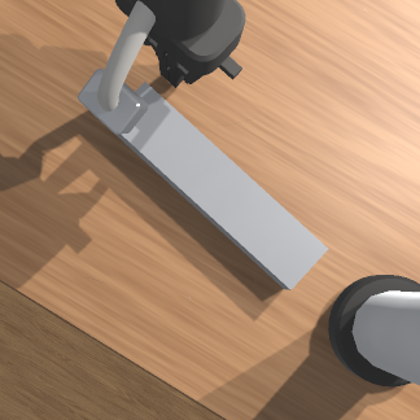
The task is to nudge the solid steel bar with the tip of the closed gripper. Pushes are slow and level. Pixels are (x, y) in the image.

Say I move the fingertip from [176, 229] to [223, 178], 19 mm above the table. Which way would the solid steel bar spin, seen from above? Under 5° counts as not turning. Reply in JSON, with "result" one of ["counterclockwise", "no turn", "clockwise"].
{"result": "no turn"}
